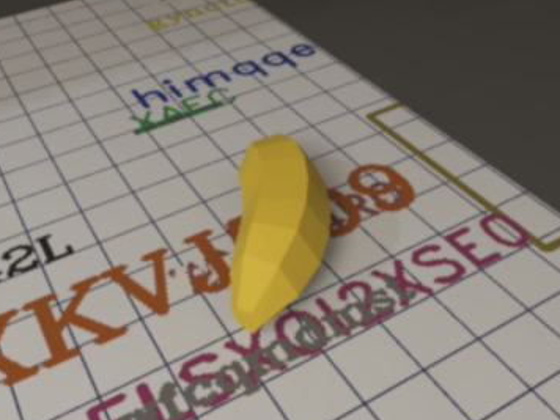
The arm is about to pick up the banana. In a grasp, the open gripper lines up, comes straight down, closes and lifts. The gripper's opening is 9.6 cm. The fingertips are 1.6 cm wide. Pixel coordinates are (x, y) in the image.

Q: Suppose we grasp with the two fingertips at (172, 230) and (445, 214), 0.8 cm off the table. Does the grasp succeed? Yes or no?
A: Yes
